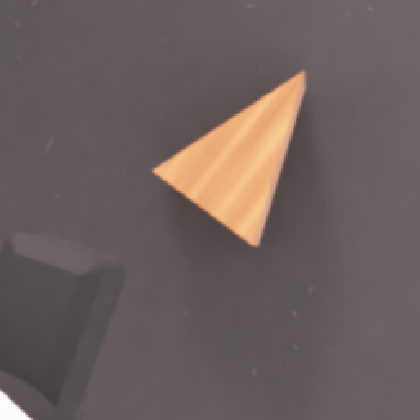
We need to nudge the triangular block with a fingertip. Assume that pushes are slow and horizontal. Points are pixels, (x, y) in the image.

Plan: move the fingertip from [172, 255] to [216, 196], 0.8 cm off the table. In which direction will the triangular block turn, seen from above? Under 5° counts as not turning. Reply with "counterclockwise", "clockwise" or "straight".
straight
